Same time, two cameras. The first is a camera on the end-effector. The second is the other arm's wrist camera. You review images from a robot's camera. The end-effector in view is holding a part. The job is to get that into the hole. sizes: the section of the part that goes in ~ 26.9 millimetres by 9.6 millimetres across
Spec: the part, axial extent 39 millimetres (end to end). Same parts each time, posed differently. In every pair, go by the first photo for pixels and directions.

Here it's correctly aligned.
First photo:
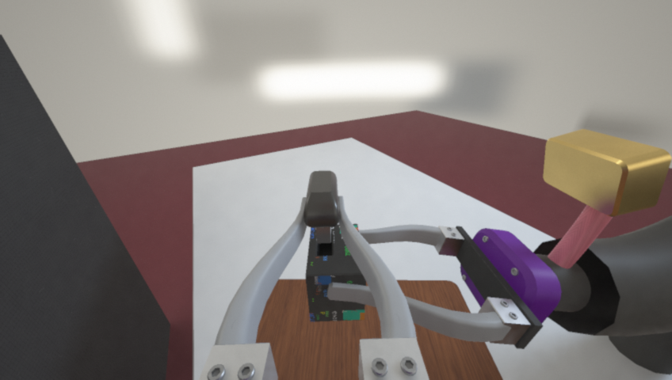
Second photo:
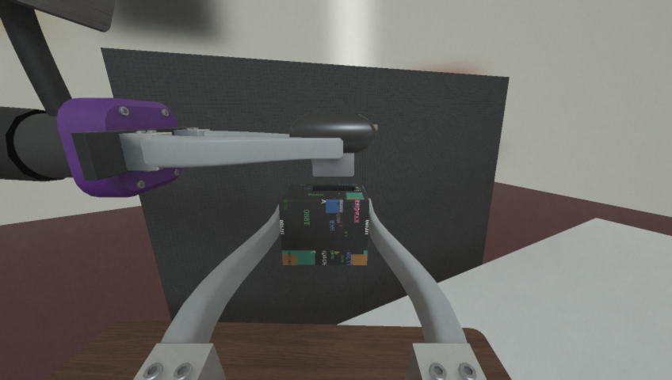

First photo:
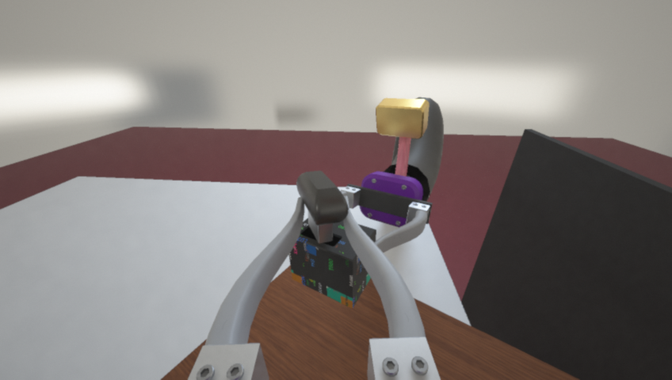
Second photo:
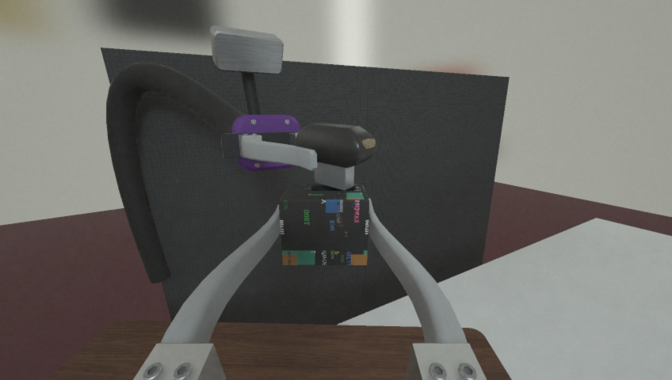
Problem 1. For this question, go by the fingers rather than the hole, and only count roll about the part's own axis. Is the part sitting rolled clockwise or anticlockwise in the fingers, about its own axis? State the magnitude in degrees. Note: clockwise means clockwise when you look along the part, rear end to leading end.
anticlockwise, 18.9 deg
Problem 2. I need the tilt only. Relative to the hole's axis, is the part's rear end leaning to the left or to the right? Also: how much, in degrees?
right, 3.0 deg
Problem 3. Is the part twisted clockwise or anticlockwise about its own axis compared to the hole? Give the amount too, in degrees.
clockwise, 39.1 deg
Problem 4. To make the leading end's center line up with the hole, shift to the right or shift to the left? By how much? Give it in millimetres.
right, 0.2 mm
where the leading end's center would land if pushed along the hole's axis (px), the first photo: (319, 234)
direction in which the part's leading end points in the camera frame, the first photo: [-0.02, 0.92, 0.39]

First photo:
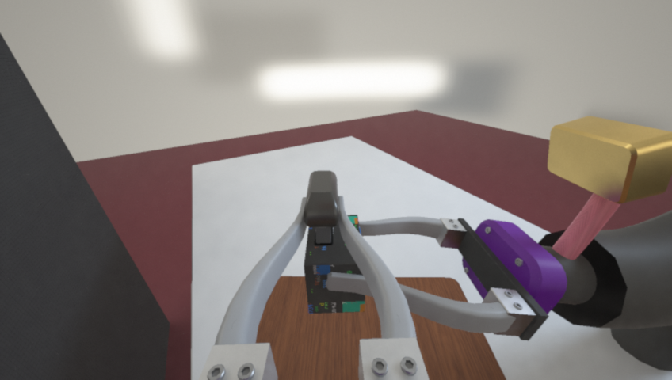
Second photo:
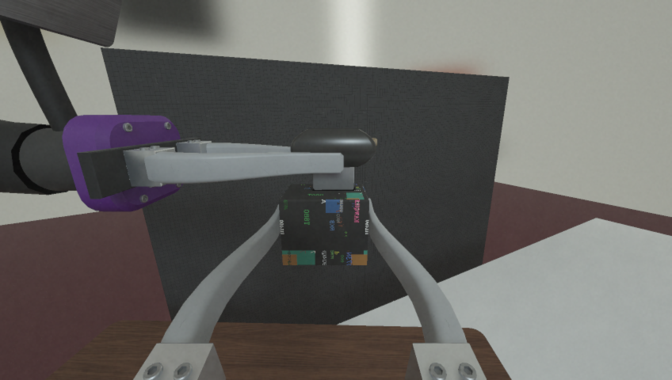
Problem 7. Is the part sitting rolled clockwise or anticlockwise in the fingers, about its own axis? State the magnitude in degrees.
0.0 deg
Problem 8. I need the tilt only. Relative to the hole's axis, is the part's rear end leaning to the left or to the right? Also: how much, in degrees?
right, 0.5 deg
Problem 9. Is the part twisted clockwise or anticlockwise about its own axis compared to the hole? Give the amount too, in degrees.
0.0 deg
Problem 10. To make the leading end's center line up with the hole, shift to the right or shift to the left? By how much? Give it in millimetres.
0.0 mm
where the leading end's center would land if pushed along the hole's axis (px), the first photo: (324, 231)
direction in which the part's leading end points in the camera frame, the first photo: [0.01, 0.89, 0.46]
